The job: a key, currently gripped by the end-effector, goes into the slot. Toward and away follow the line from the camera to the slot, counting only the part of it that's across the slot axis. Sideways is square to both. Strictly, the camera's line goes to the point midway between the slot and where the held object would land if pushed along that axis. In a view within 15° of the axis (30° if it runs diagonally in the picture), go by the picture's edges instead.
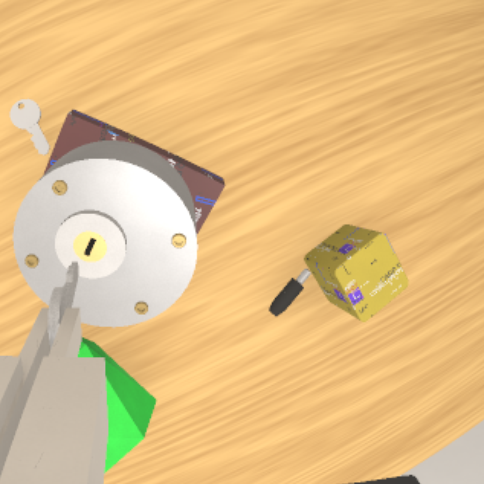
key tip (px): x=75, y=264
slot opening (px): x=89, y=246

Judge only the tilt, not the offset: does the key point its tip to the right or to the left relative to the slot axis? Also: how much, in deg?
left, 4 degrees
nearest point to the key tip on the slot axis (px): x=81, y=267

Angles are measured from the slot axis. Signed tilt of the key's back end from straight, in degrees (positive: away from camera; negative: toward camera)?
-3°

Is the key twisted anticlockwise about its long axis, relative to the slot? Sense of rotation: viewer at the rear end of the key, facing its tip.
yes

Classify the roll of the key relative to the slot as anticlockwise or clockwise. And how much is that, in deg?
anticlockwise, 25 degrees
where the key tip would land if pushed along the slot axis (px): x=84, y=244
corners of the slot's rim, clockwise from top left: x=91, y=237, x=96, y=239, x=88, y=256, x=83, y=254
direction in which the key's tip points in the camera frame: [-0.02, -0.51, 0.86]

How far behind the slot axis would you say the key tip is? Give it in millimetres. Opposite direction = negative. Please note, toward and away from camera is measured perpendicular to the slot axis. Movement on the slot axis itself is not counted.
-0.2
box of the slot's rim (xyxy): [83, 237, 96, 256]
